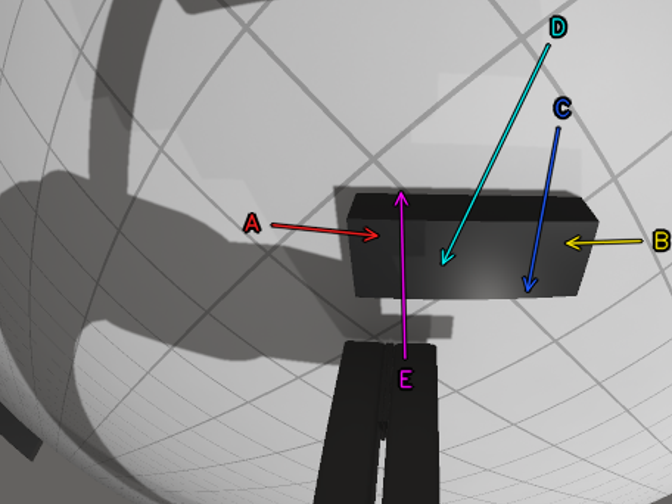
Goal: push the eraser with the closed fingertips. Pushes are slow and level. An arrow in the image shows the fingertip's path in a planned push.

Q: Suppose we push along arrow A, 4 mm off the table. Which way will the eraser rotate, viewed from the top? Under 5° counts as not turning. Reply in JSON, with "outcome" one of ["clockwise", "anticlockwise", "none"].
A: {"outcome": "none"}
